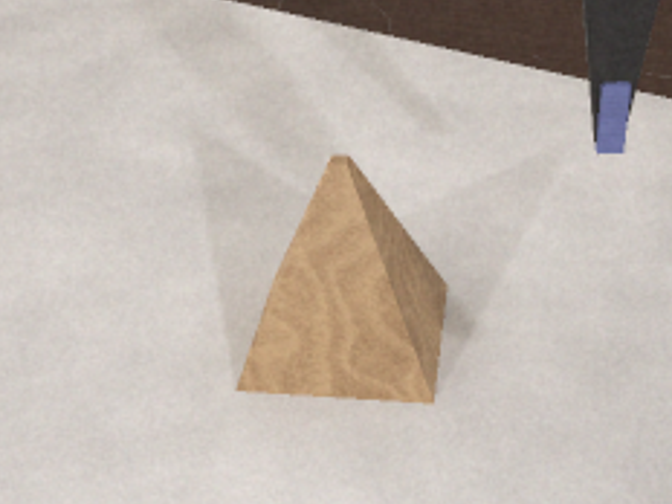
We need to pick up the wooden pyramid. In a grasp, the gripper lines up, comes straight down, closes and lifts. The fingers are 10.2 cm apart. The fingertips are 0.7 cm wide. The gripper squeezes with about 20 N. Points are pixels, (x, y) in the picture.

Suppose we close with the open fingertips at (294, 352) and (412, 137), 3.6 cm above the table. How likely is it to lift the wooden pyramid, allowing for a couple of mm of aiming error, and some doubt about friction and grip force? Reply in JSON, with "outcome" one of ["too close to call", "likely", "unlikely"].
{"outcome": "too close to call"}
